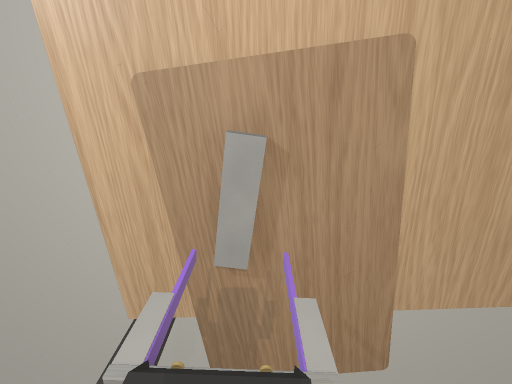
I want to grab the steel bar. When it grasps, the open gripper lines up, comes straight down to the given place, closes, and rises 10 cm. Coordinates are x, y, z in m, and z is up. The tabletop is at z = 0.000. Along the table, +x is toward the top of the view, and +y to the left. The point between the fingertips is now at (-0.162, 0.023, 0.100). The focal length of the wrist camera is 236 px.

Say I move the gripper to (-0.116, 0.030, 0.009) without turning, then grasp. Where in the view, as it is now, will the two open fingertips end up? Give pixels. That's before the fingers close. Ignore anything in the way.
(207, 169) and (270, 172)

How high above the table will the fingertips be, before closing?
0.009 m

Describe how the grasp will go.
It swings in the fingers, since they grip too far from its center of mass.
